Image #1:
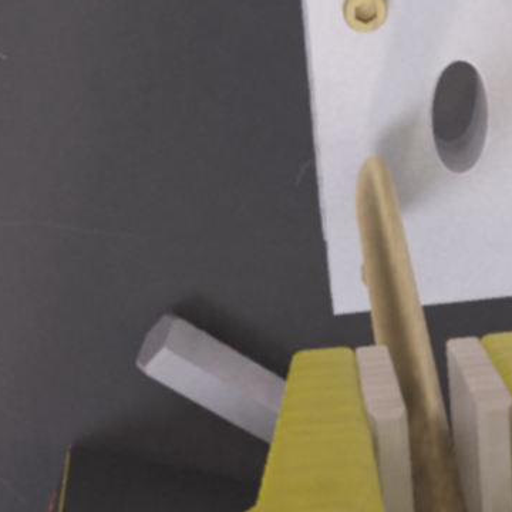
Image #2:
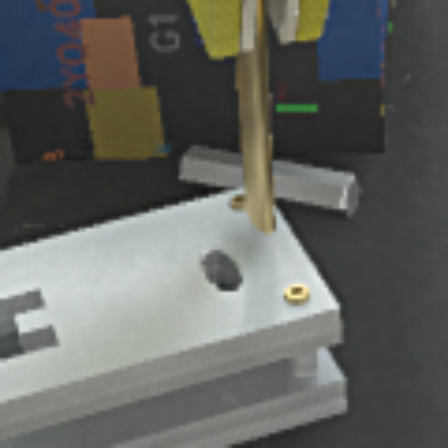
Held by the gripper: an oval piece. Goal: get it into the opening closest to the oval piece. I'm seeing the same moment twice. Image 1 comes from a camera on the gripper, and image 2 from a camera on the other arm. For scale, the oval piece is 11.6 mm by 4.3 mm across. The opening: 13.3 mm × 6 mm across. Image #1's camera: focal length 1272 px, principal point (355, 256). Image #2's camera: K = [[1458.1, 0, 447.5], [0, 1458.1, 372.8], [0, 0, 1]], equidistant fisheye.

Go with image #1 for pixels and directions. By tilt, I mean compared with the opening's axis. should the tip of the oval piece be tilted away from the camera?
no

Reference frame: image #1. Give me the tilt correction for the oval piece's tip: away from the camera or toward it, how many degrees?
Toward the camera, 5°

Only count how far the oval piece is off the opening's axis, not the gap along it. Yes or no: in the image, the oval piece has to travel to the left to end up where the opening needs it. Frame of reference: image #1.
No

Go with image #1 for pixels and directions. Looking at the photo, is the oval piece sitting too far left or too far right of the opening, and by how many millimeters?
Too far left, 10.8 mm

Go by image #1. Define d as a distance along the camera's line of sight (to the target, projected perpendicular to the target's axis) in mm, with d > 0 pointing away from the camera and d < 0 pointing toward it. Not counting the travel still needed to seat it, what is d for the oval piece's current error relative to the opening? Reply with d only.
4.7

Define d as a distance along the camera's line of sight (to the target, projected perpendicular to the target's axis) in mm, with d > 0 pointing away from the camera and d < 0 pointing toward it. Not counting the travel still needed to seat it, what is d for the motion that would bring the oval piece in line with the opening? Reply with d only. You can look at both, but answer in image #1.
-4.7
